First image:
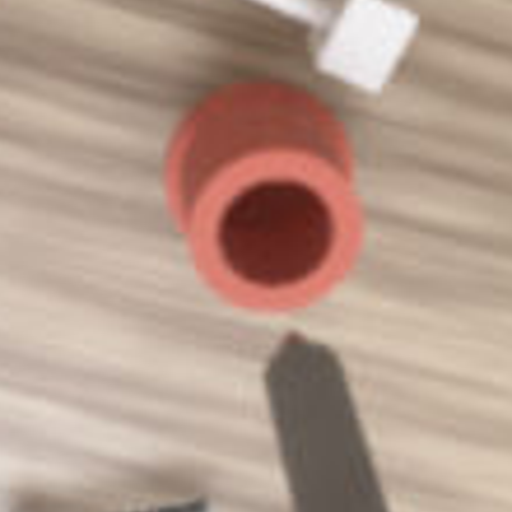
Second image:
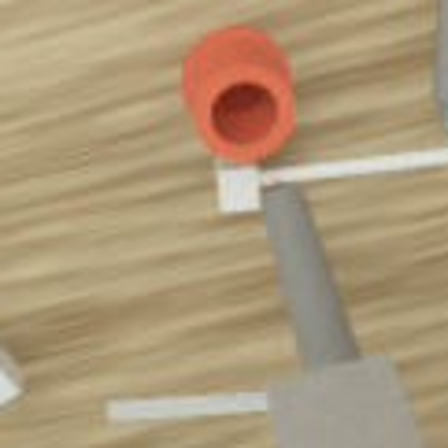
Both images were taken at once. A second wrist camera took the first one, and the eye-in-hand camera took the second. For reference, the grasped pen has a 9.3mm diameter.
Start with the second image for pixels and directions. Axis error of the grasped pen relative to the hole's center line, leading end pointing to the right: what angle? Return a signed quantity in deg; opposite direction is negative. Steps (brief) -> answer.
Leading end at (277, 181)
50 mm back along its center line: (315, 307)
If it were straight, that would be at (315, 307)
The difference has a component of 0.0 px to the right
At about 6.0 px/mm, that's 0.0 / 6.0 = 0.0 mm
Its tail end leans asin(0.0 / 50) = 0° that way
Answer: 0
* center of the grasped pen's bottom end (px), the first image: (291, 332)
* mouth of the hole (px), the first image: (275, 233)
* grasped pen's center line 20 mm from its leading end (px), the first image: (312, 408)
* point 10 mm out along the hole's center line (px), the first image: (284, 261)
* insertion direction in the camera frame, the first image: [0.00, -0.47, 0.88]
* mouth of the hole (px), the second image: (244, 114)
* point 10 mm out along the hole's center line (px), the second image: (248, 130)
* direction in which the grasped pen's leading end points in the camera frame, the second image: [0.00, -0.47, 0.88]
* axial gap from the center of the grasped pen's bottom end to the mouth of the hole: 37.1 mm
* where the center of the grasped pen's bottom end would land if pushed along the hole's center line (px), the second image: (257, 116)
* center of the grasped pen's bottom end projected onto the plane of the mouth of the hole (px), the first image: (259, 219)

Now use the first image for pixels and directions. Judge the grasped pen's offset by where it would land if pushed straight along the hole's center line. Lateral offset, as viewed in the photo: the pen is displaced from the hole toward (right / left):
Left

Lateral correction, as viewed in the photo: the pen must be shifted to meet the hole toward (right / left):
Right
